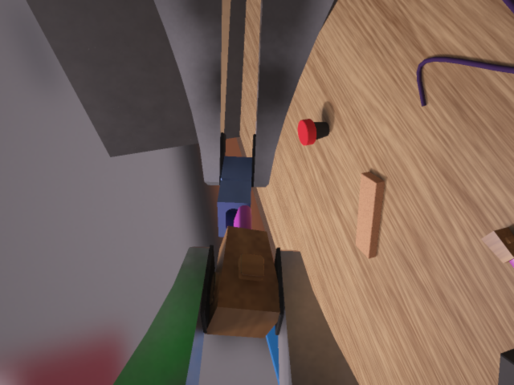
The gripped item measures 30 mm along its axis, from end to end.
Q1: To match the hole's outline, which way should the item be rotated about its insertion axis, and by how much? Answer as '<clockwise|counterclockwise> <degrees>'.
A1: counterclockwise 13
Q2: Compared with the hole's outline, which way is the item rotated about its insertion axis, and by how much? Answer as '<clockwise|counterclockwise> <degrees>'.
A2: clockwise 13
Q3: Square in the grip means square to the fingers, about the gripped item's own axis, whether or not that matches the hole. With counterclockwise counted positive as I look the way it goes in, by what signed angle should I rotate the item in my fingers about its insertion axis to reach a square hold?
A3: 13°
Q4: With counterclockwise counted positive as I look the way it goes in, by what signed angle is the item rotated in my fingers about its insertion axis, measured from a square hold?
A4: -13°
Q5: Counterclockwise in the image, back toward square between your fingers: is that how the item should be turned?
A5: Yes
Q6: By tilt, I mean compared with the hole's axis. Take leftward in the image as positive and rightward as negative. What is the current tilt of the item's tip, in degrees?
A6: 3°
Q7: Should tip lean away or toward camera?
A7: away
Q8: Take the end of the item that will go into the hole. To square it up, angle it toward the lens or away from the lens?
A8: Away from the lens
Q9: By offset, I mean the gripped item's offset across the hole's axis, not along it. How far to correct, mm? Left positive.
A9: 2 mm
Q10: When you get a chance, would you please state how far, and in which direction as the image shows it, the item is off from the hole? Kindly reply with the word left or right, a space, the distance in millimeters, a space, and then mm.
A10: right 2 mm
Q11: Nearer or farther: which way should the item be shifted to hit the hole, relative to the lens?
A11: Farther
